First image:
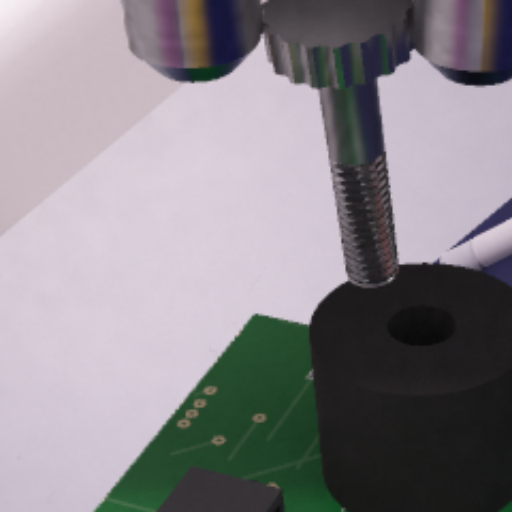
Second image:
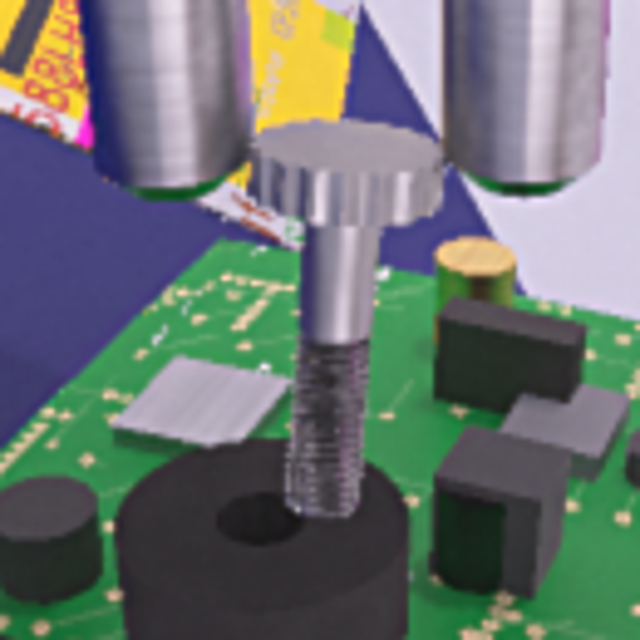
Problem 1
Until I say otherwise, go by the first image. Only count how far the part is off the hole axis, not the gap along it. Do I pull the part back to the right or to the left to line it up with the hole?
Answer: right
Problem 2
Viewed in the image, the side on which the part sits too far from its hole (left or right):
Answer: Left
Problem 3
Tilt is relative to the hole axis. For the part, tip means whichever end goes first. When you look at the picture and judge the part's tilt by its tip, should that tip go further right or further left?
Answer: The tip should go further left.
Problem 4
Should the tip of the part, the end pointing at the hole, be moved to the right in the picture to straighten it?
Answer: No
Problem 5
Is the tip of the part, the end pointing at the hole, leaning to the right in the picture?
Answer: Yes
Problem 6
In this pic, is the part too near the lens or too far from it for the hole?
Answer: Too far
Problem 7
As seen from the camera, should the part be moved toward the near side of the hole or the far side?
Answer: near
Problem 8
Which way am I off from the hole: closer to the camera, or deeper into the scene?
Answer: Deeper into the scene.
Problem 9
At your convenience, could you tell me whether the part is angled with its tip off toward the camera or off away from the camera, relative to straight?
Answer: Away
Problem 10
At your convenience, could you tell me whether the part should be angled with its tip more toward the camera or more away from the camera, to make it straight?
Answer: Toward
